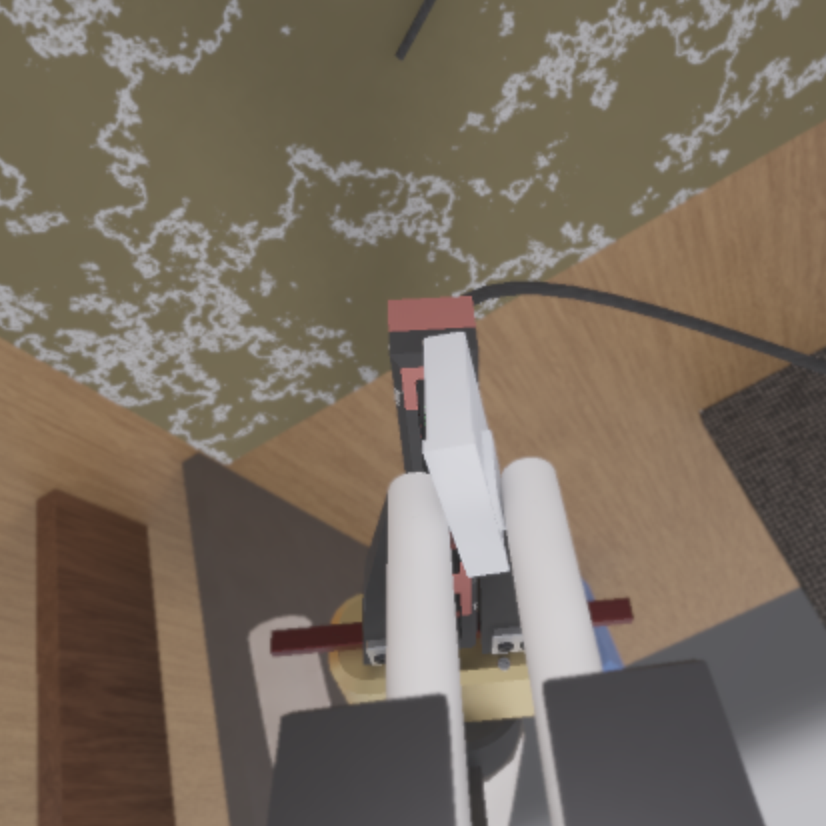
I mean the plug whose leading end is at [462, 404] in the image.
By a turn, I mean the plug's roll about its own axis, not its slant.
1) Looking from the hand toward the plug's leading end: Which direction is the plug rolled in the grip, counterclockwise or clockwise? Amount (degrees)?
5° counterclockwise

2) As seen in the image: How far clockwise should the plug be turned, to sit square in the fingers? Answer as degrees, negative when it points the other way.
5
